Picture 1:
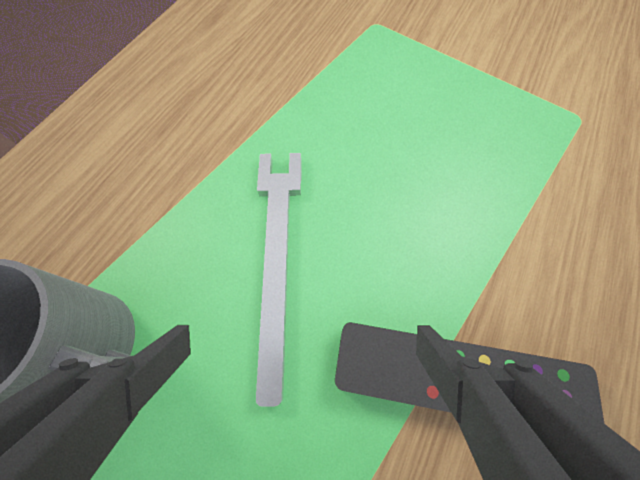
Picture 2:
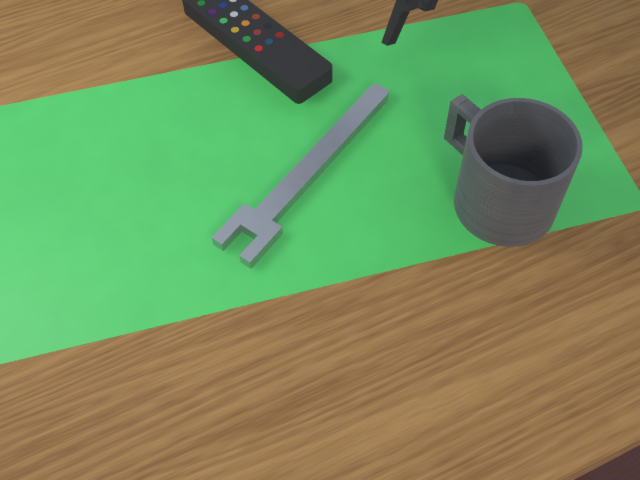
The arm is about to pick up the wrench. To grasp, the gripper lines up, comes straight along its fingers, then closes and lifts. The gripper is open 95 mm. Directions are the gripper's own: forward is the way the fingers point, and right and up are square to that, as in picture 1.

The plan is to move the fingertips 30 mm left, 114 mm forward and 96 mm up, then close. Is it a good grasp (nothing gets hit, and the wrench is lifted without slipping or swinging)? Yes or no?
No
